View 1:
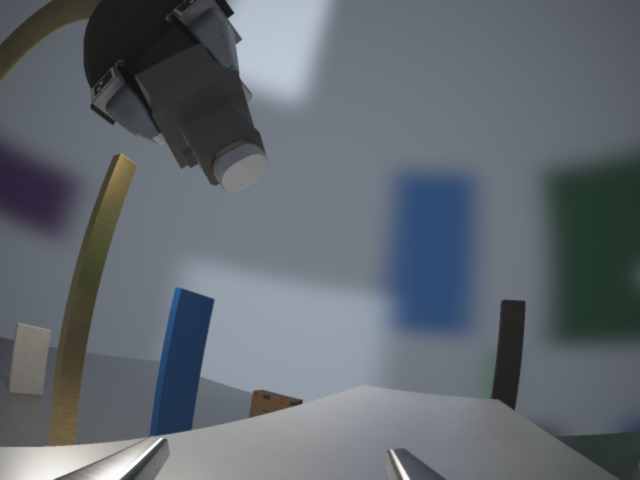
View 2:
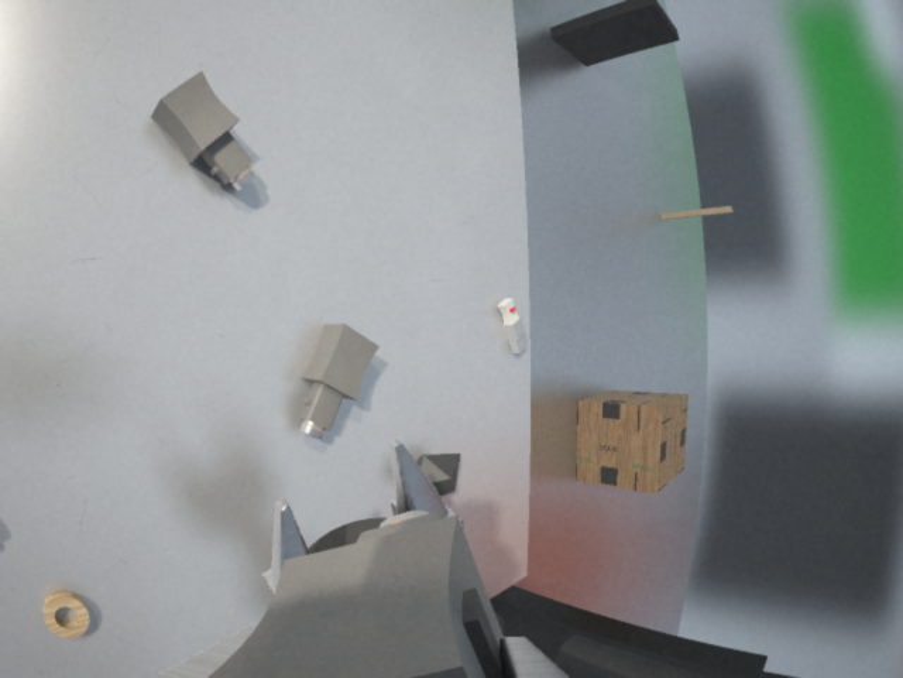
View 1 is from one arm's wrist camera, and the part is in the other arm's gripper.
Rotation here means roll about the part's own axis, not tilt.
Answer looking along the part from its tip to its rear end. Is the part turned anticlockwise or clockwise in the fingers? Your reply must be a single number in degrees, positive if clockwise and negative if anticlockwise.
19
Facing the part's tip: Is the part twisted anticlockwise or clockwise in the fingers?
clockwise
